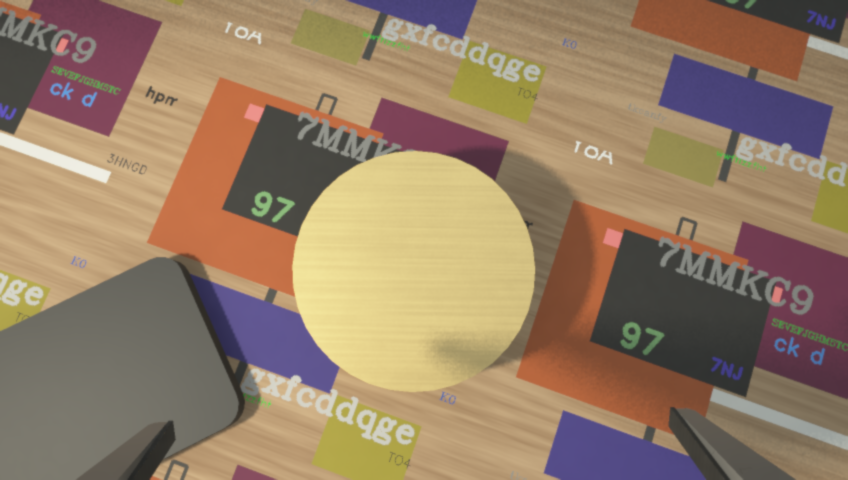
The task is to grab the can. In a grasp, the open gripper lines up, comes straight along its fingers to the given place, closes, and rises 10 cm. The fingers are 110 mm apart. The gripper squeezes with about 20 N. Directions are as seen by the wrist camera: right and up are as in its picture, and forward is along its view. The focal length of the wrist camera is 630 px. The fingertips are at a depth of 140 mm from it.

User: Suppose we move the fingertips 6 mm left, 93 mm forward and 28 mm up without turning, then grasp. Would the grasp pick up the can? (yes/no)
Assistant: yes

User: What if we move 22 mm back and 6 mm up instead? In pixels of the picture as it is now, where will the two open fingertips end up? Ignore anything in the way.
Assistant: (128, 433) and (713, 417)
